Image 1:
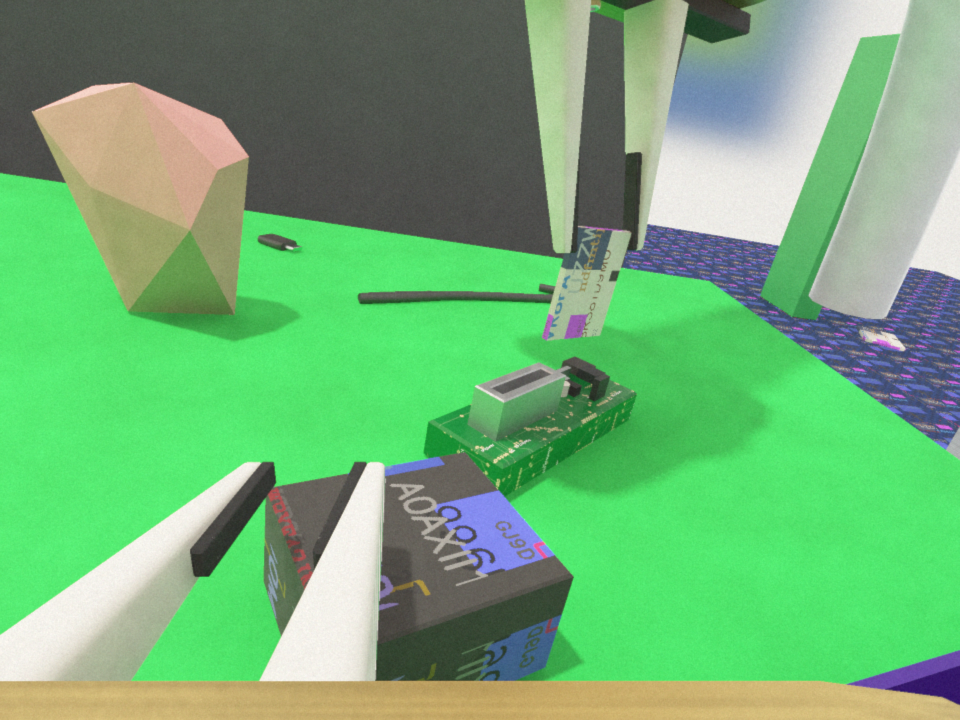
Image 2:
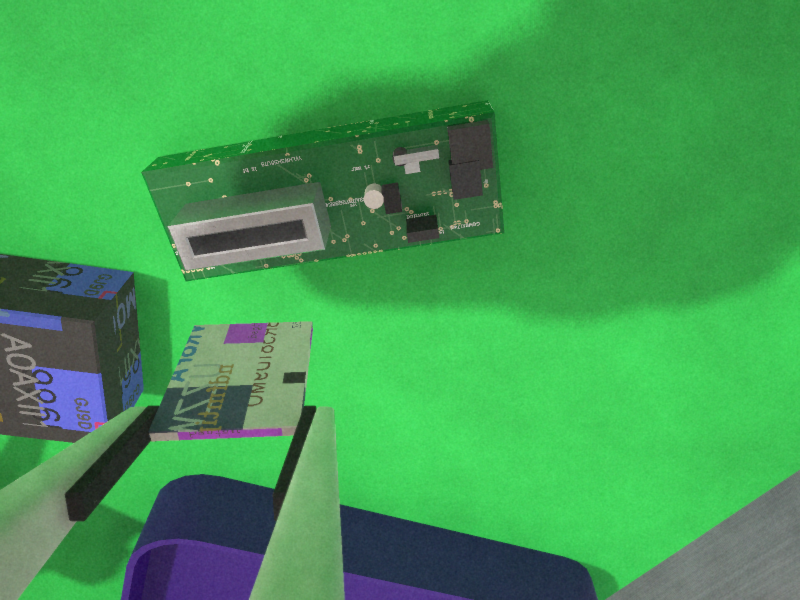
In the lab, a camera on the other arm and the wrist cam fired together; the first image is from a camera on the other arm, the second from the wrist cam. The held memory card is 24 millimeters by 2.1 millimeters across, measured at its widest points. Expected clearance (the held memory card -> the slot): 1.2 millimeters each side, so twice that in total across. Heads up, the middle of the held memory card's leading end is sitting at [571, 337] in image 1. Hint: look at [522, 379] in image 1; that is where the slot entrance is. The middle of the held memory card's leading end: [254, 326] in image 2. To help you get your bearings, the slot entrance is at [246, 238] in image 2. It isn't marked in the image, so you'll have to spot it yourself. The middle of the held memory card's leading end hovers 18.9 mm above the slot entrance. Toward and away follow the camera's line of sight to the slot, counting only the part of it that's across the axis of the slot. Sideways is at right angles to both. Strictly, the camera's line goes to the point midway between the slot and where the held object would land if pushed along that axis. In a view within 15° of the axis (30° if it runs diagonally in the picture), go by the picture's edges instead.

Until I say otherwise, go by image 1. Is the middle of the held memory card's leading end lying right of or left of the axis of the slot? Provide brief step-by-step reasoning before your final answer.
Leading end at [571, 337], slot at [522, 379]
Gap along the axis ≈ 18.9 mm
Pushed straight in, it lands at [557, 393]
Its miss has a component of 36.7 px right
Scale that way ≈ 3.24 px/mm
Offset = 36.7 / 3.24 = 11.3 mm
Answer: Right
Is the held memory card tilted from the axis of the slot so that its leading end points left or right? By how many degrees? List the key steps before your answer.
Leading end at [571, 337]
30 mm back along its center line: [601, 236]
If it were straight, that would be at [597, 236]
The difference has a component of 3.4 px right
At about 3.7 px/mm, that's 3.4 / 3.7 = 0.9 mm
Its tail end leans asin(0.9 / 30) = 2° that way, so its leading end points left
Answer: Left, 2°
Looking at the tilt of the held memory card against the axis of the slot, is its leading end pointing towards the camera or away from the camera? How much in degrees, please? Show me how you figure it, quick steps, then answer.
Leading end at [571, 337]
30 mm back along its center line: [601, 236]
If it were straight, that would be at [597, 236]
The difference has a component of 1.1 px away from the camera
At about 0.68 px/mm, that's 1.1 / 0.68 = 1.6 mm
Its tail end leans asin(1.6 / 30) = 3° that way, so its leading end points towards the camera
Answer: Towards, 3°
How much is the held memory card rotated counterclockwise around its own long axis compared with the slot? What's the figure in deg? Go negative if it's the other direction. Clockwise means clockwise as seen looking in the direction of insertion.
-10
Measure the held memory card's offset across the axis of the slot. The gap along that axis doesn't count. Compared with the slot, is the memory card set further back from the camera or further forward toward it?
Further forward
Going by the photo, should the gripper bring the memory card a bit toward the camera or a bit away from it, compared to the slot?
A bit away from the camera, 3.8 mm.
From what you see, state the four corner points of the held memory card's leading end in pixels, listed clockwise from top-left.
[541, 338], [594, 333], [599, 335], [546, 341]
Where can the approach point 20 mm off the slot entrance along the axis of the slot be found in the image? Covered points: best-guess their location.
[536, 320]
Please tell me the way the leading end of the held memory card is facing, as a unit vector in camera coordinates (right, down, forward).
[-0.21, 0.91, 0.37]
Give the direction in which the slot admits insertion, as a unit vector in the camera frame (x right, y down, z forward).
[-0.17, 0.89, 0.42]
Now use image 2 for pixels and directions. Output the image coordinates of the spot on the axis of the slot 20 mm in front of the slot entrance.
[224, 282]
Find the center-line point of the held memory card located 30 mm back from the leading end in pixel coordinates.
[227, 425]
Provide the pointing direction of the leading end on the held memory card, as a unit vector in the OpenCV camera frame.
[-0.06, -0.52, 0.85]
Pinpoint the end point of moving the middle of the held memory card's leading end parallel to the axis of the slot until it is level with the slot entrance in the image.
[271, 282]
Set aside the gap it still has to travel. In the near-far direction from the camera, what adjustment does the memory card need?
Move it nearer the camera.
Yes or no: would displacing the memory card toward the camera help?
Yes
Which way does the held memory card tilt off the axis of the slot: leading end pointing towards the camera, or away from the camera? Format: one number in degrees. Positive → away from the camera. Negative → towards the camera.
+2
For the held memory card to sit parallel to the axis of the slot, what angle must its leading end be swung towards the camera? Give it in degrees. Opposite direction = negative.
+2
